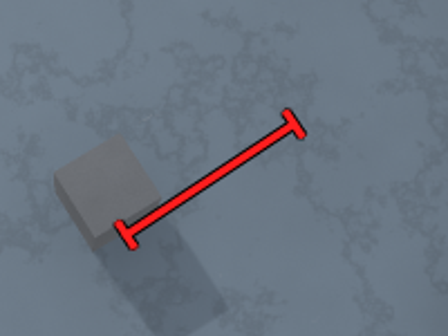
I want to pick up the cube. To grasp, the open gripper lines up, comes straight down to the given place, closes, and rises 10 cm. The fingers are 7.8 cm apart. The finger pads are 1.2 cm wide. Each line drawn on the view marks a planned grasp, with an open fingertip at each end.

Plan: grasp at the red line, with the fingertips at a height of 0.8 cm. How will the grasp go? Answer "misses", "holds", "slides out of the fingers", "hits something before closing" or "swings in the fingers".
hits something before closing
